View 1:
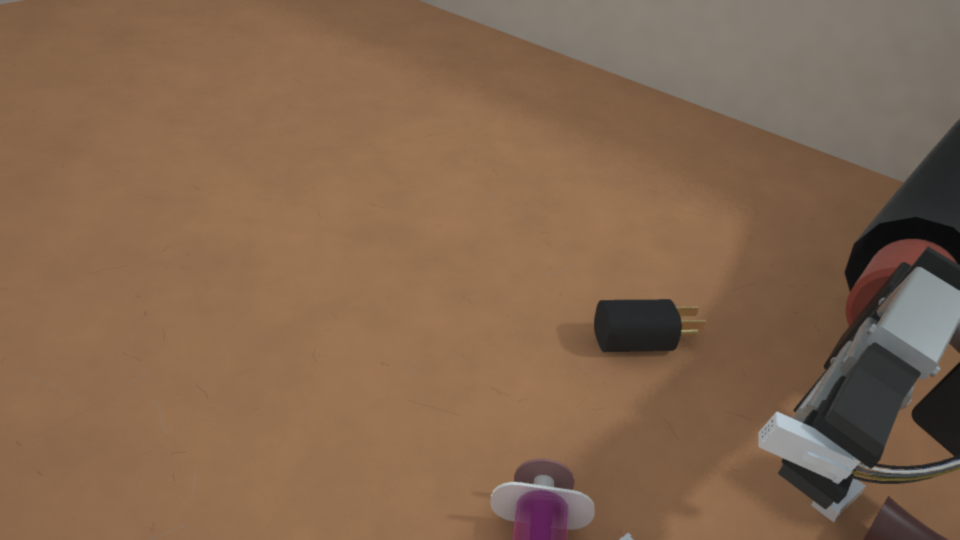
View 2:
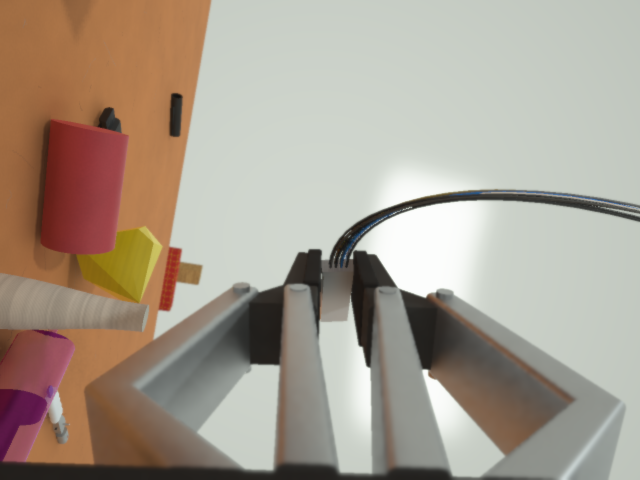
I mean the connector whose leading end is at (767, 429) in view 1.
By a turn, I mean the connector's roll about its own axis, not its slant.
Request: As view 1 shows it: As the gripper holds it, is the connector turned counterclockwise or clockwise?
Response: clockwise
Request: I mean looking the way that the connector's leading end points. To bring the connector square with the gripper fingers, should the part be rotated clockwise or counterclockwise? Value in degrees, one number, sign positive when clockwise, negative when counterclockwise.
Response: 7
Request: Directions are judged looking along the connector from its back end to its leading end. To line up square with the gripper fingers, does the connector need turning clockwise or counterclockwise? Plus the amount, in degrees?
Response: clockwise, 7°
